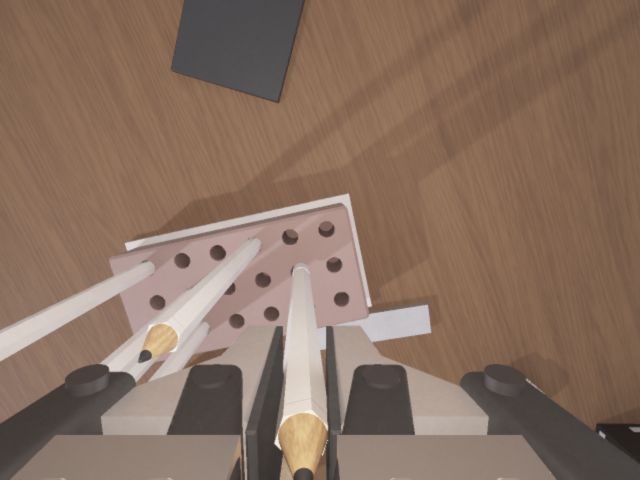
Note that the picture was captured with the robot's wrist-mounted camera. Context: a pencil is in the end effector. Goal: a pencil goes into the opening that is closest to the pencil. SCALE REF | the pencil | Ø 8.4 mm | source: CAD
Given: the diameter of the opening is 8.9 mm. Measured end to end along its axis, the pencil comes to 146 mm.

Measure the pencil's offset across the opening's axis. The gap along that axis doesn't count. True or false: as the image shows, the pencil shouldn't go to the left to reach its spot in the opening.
False

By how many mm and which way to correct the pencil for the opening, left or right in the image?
1.1 mm left

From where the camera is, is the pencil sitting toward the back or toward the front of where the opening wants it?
front

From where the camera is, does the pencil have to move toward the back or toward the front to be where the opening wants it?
back

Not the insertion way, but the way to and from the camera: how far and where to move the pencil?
3.6 mm farther from the camera

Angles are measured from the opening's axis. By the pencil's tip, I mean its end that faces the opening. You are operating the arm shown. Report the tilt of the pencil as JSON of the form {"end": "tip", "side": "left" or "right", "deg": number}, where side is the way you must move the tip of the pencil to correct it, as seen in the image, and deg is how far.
{"end": "tip", "side": "right", "deg": 2}

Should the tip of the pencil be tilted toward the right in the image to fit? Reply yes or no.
yes

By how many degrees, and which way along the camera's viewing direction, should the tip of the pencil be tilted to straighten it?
6° toward the camera
